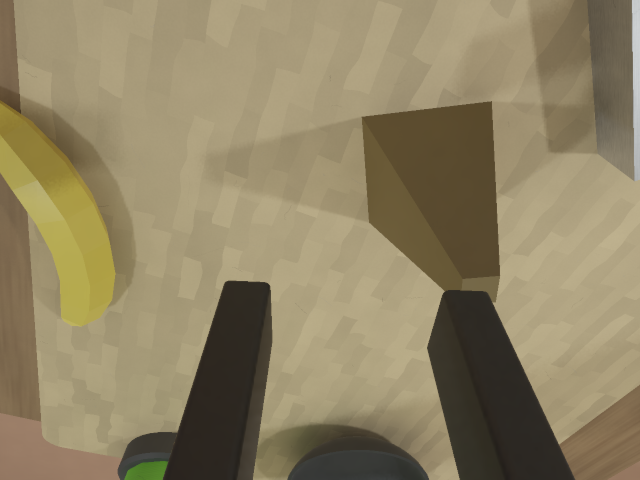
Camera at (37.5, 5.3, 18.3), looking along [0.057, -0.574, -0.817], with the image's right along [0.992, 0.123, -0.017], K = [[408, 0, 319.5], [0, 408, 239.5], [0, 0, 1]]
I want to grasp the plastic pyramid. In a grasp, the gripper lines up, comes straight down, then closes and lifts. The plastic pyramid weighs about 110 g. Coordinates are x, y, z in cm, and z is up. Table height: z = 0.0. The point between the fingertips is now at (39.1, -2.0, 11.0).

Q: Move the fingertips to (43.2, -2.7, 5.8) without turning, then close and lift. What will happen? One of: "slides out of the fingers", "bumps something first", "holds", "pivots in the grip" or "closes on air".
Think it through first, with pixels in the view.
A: Open fingertips: (397, 233) and (505, 238)
Their height above the table: 5.8 cm
Way in: clear.
The fingers overlap it by 3.0 cm from their tips.
Width at the pads: 2.8 cm
Once gripped, the pads press on it about 15° from head-on.
Weight: about 110 g
Center of mass: (436, 194), 0.0 cm horizontally from the middle of where it's gripped
The pads can hold that.
Answer: holds

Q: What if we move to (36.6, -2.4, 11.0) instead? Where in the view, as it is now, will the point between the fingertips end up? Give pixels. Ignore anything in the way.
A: (251, 316)

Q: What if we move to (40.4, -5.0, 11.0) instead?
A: (377, 391)

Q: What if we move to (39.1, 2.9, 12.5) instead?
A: (411, 157)
